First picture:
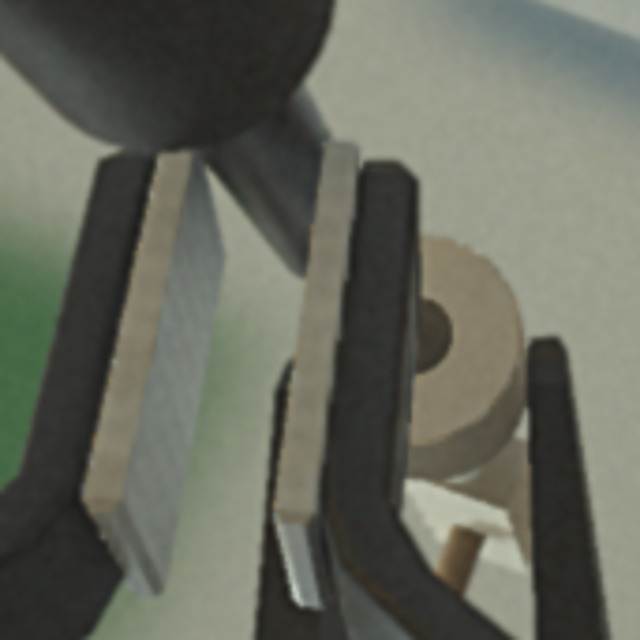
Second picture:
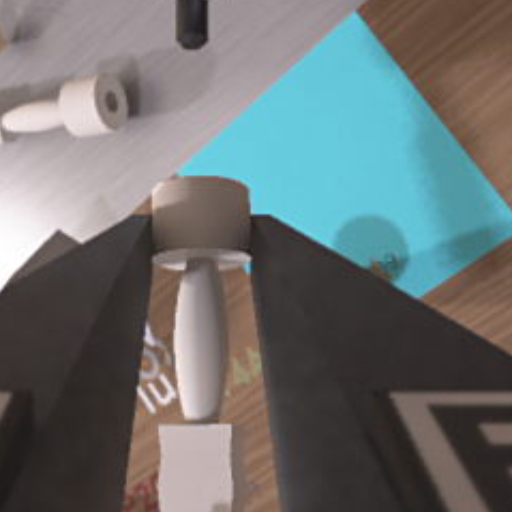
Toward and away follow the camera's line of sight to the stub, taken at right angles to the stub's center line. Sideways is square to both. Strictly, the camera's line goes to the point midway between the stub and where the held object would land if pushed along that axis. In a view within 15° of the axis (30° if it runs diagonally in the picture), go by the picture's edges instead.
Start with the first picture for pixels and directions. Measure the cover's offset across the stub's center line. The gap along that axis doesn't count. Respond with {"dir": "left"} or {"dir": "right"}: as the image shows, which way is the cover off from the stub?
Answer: {"dir": "right"}
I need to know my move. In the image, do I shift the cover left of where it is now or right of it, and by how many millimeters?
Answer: Left of it, 1.5 mm
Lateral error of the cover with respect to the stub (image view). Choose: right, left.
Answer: Right
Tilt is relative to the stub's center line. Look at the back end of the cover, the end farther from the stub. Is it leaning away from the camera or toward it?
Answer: Toward it
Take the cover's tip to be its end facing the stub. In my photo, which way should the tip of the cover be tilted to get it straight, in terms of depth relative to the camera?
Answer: Toward the camera
